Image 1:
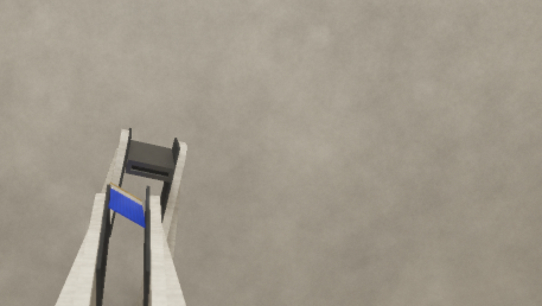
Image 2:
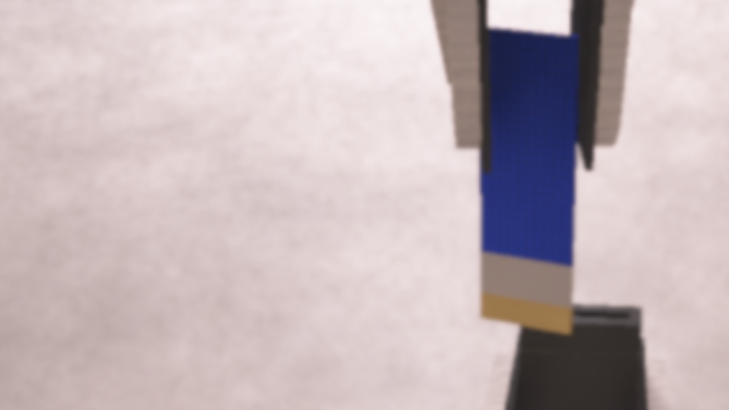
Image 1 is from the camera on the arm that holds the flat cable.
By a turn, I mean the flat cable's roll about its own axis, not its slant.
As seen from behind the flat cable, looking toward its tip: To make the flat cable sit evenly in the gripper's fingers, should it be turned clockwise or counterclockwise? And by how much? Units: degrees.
Counterclockwise, 28.4°

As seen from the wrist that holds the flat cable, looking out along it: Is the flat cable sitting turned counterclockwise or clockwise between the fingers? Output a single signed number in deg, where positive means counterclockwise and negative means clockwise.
-28.4
